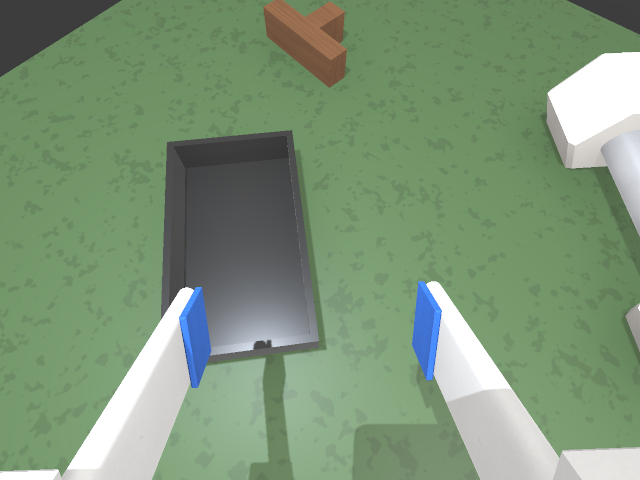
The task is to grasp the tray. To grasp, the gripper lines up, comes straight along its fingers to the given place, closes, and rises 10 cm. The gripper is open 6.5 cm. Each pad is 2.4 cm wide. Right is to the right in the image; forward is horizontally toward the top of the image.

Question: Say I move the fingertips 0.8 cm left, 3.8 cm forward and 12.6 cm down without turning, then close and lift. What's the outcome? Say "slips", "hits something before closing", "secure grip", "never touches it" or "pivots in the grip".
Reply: hits something before closing
